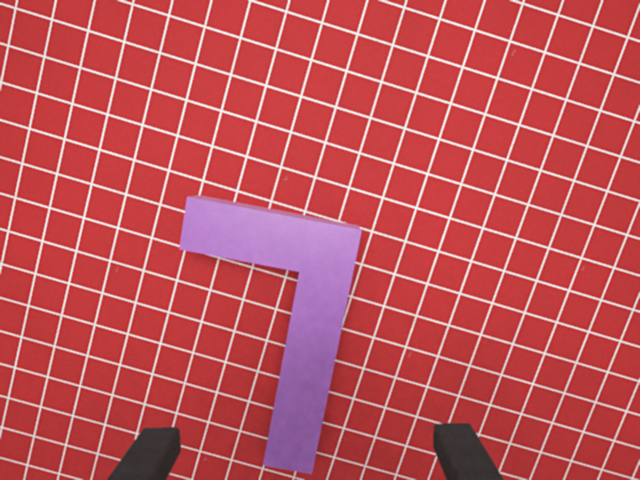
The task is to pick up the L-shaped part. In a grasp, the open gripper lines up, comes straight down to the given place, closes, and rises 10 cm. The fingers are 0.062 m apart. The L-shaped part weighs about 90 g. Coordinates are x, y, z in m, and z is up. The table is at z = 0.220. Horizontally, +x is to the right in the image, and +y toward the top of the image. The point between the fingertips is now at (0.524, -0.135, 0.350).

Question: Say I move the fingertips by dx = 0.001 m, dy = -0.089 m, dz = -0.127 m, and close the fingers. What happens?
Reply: It slips out as the fingers close.

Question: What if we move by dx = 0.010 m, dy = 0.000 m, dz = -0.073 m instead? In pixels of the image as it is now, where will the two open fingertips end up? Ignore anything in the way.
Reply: (262, 336) and (414, 334)

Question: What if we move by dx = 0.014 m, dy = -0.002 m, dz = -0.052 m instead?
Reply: (263, 362) and (435, 359)

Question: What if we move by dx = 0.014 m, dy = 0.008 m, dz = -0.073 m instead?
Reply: (269, 316) and (422, 314)

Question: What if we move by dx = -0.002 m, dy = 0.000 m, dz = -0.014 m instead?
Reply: (188, 410) and (411, 406)
